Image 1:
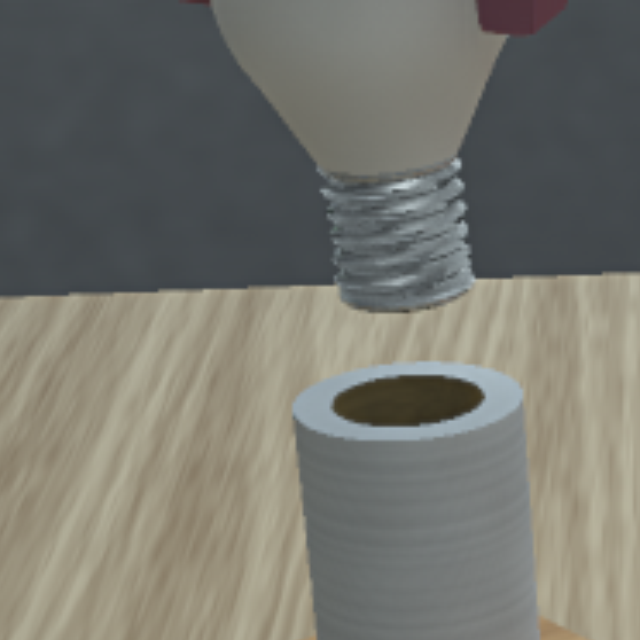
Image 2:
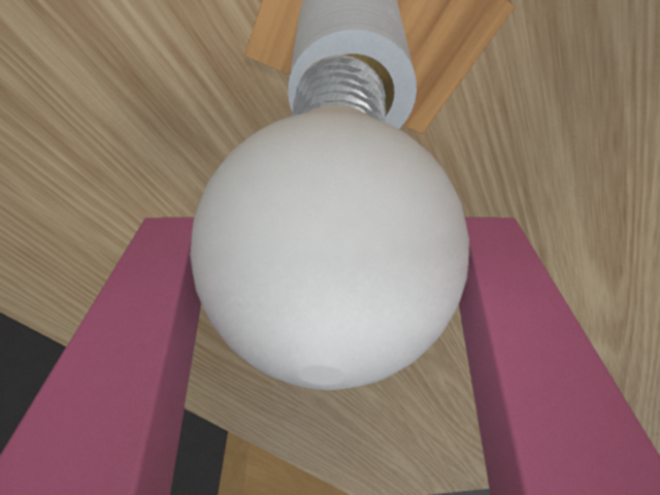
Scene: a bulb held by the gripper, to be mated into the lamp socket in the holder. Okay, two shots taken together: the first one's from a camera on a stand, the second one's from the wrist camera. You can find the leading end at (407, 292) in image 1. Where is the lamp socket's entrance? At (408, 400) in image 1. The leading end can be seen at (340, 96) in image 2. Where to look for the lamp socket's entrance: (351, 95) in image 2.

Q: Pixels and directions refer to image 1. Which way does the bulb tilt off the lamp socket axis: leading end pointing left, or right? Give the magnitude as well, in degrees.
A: 2.7° right

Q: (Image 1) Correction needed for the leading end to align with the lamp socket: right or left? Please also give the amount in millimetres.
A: 1.0 mm left

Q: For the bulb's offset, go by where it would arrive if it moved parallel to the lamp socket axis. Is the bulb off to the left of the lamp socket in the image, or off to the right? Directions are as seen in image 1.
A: It's off to the right.

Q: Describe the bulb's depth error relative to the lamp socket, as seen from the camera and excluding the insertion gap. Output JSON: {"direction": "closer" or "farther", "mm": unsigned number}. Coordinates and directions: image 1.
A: {"direction": "farther", "mm": 6.7}
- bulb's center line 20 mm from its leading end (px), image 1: (384, 128)
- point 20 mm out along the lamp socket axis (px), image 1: (393, 238)
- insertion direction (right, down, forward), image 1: [0.03, 0.87, 0.49]
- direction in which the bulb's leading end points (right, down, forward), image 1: [0.08, 0.87, 0.49]
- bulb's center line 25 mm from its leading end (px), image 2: (334, 184)
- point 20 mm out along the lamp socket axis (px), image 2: (354, 150)
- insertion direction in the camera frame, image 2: [0.01, -0.75, 0.66]
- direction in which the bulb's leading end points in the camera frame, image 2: [0.05, -0.77, 0.64]
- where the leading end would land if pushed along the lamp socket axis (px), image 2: (340, 68)
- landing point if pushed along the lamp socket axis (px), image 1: (414, 381)
